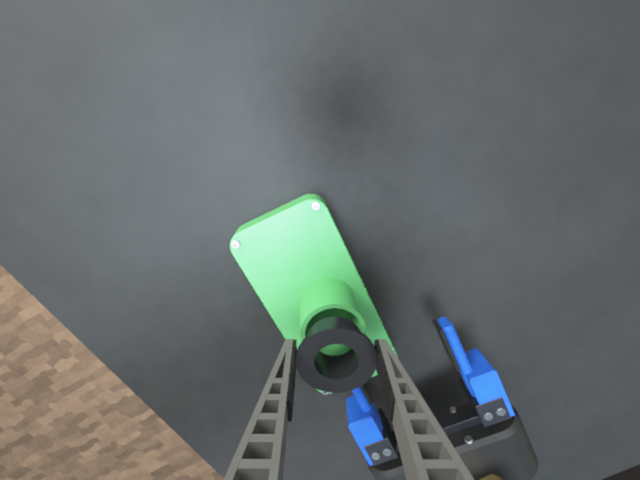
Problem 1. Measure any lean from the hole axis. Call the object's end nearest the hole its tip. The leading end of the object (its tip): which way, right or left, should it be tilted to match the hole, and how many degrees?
Left, 4°
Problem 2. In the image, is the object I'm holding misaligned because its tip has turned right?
Yes
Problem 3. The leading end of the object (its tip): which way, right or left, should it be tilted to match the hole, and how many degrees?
Left, 4°
